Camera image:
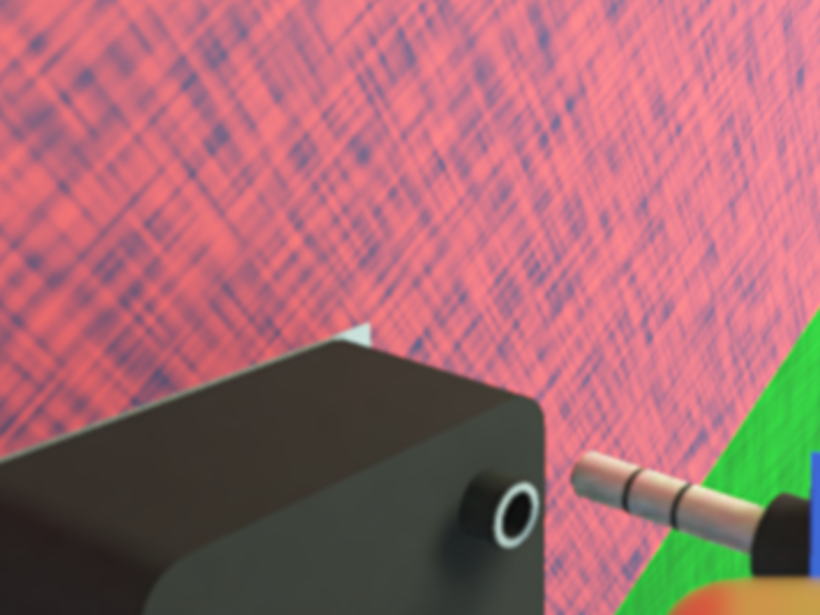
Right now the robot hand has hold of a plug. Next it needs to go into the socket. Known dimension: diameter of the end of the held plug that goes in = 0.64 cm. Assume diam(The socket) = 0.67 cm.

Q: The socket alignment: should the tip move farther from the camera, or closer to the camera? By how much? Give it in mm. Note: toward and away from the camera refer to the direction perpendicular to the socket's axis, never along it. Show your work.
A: Tip at [580, 472], socket at [516, 515]
Gap along the axis ≈ 1.3 mm
Pushed straight in, it lands at [572, 470]
Its miss has a component of 37.4 px farther from the camera
Scale that way ≈ 4.12 px/mm
Offset = 37.4 / 4.12 = 9.1 mm
Answer: closer, 9.1 mm
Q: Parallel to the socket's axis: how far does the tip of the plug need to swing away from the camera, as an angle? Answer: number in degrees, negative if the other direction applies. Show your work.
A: Tip at [580, 472]
30 mm back along its center line: [773, 537]
If it were straight, that would be at [773, 537]
The difference has a component of 0.0 px farther from the camera
At about 3.15 px/mm, that's 0.0 / 3.15 = 0.0 mm
Its tail end leans asin(0.0 / 30) = 0° that way
Answer: 0
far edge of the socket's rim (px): [530, 519]
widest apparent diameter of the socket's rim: 52 px
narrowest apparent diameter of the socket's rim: 29 px
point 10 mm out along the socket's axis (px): [579, 537]
